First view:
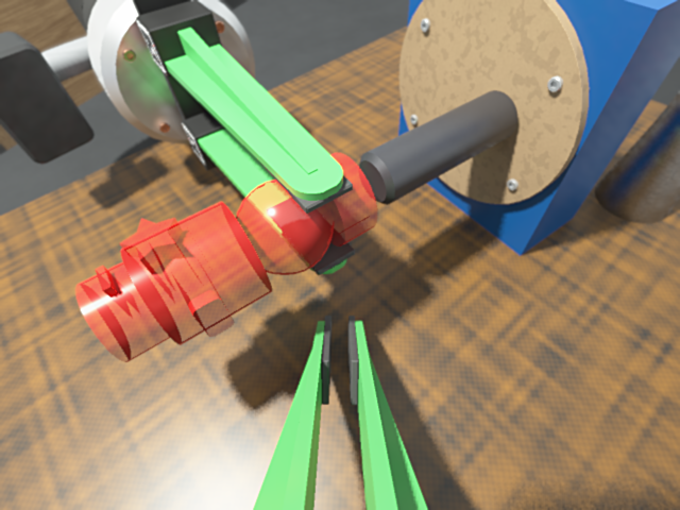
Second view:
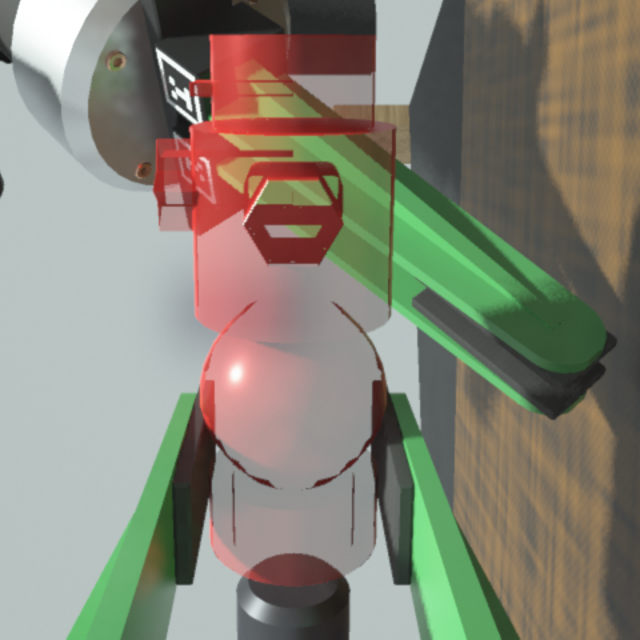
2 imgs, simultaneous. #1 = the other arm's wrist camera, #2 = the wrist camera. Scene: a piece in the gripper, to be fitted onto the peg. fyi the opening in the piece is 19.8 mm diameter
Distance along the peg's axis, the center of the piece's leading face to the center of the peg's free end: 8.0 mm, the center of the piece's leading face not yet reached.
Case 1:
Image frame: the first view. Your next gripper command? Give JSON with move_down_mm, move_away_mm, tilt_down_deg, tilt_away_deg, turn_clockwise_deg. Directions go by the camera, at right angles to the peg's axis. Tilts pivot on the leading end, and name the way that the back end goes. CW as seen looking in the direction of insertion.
{"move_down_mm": 0.0, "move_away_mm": 0.0, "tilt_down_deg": 0, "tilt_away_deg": 0, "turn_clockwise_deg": 0}
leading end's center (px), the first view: x=352, y=191
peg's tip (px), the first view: x=371, y=181
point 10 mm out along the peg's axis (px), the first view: x=347, y=194
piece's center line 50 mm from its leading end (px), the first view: x=211, y=266
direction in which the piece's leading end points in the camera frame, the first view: [0.82, -0.48, 0.31]
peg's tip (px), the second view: x=293, y=579
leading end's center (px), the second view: x=293, y=536
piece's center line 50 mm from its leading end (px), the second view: x=293, y=239
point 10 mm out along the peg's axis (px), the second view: x=293, y=525
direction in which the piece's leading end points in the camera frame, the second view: [0.00, 0.97, 0.22]
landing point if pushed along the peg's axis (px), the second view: x=293, y=579
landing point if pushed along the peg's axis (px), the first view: x=371, y=181
